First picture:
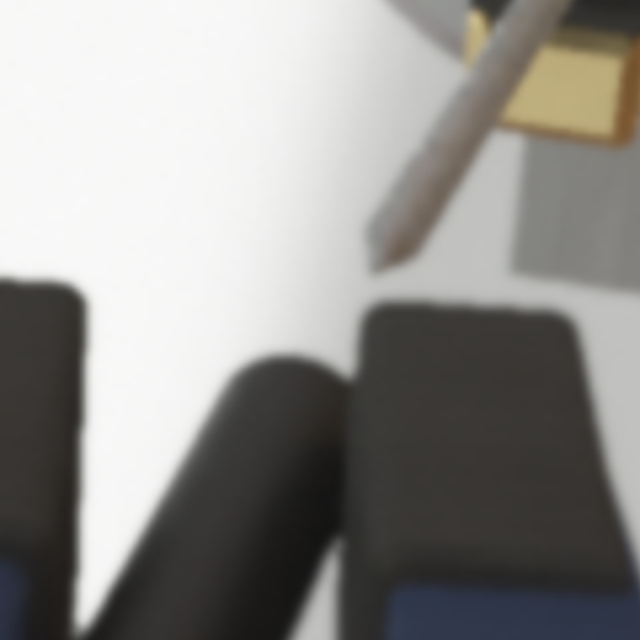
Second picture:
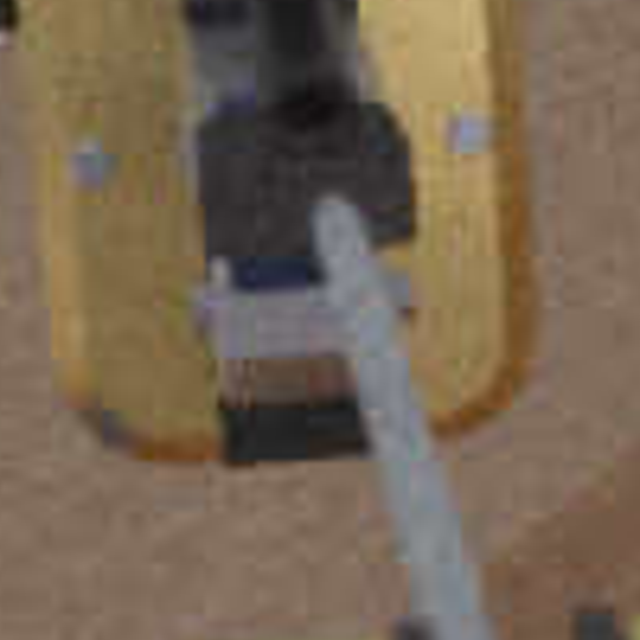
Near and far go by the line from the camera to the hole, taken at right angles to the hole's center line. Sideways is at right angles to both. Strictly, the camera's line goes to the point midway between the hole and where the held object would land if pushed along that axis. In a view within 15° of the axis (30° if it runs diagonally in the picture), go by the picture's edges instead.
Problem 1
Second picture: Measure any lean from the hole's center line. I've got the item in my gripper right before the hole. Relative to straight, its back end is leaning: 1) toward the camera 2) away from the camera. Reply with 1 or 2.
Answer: 2
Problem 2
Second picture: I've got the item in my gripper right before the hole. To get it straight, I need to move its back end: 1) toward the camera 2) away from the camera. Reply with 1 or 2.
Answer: 1
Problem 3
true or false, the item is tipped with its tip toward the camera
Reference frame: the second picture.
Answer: true
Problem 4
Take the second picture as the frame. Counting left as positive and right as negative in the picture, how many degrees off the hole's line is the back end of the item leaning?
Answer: -3°
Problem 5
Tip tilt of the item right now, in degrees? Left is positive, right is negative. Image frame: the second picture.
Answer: +3°
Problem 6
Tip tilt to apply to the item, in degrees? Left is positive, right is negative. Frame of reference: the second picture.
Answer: -3°
